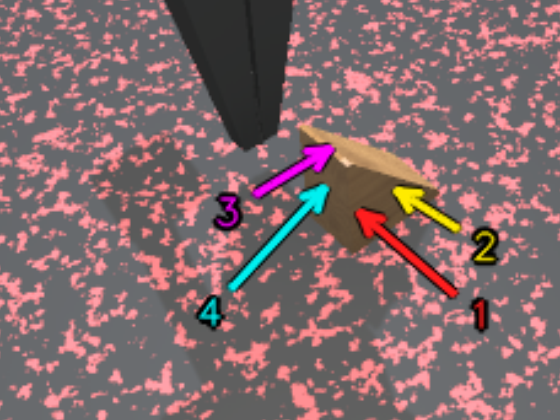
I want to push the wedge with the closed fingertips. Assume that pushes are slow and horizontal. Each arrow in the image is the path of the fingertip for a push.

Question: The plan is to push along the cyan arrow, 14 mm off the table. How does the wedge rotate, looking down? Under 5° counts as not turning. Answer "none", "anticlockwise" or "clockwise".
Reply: clockwise
